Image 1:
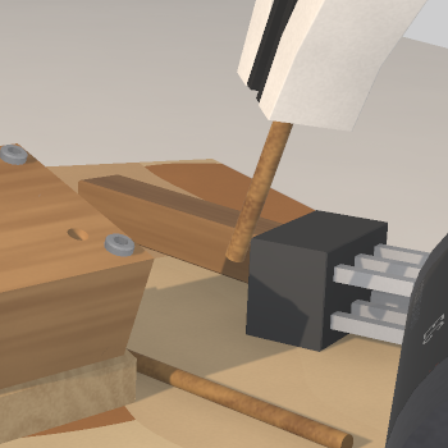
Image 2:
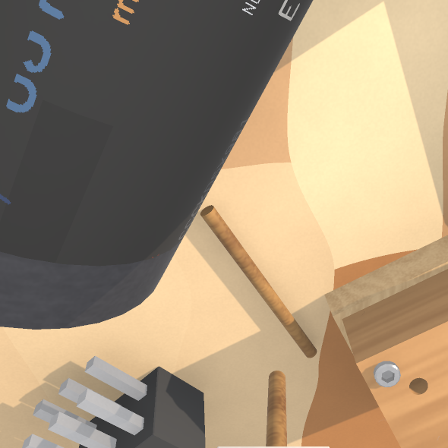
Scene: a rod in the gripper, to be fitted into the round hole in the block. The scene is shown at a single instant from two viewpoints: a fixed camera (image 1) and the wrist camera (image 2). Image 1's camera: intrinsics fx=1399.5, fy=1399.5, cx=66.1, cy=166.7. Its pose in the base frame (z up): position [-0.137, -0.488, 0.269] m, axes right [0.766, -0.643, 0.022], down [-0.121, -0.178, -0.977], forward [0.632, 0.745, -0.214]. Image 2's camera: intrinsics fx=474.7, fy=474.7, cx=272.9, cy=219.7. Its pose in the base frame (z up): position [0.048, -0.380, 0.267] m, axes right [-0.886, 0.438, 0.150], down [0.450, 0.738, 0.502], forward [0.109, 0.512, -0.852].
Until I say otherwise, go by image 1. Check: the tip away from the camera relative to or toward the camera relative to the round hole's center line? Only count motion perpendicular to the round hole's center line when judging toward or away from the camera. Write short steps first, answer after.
Image 1: tip at [234, 256], round hole at [78, 234]
Image 2: tip at [277, 378], round hole at [418, 386]
Let g be the gap along the axis, d the offset away from image 1's camera, and s the offset to the right in image 1
s ≈ 32.8 mm
In image 1 it looks 4.6 mm out along the axis: 0.87 g + 0.49 d - 0.03 s = 4.6
In image 2 it looks -29.5 mm across the axis (right is positive): -0.77 d - 0.64 s = -29.5
Solving: g = 0.2 mm, d = 11.0 mm
Final answer: Away
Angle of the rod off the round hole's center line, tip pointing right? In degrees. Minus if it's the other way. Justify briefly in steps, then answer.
Tip at [234, 256]
30 mm back along its center line: [278, 134]
If it were straight, that would be at [277, 134]
The difference has a component of 1.3 px right
At about 4.94 px/mm, that's 1.3 / 4.94 = 0.3 mm
Its tail end leans asin(0.3 / 30) = 1° that way, so its tip points left
Final answer: -1
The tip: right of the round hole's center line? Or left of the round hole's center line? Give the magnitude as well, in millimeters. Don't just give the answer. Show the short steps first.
Tip at [234, 256], round hole at [78, 234]
Gap along the axis ≈ 0.2 mm
Pushed straight in, it lands at [234, 257]
Its miss has a component of 156.1 px right
Scale that way ≈ 4.76 px/mm
Offset = 156.1 / 4.76 = 32.8 mm
Final answer: 32.8 mm right
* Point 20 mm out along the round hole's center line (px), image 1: [101, 151]
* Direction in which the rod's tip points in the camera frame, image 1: [-0.24, 0.86, 0.45]
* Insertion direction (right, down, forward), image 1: [-0.24, 0.86, 0.45]
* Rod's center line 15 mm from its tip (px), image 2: [276, 416]
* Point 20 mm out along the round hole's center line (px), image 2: [447, 442]
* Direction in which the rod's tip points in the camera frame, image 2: [0.01, -0.22, 0.98]
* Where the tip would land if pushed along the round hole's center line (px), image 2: [277, 377]
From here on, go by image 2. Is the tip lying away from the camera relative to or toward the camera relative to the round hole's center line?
Toward
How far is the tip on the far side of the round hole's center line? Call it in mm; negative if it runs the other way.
-11.3
